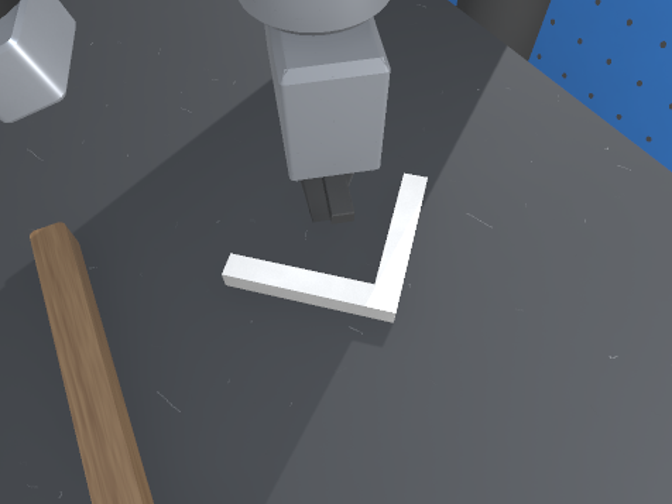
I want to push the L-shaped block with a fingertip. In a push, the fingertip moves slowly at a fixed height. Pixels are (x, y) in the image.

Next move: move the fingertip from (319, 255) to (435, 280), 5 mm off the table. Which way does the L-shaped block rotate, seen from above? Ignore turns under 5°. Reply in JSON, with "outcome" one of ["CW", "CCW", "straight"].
{"outcome": "straight"}
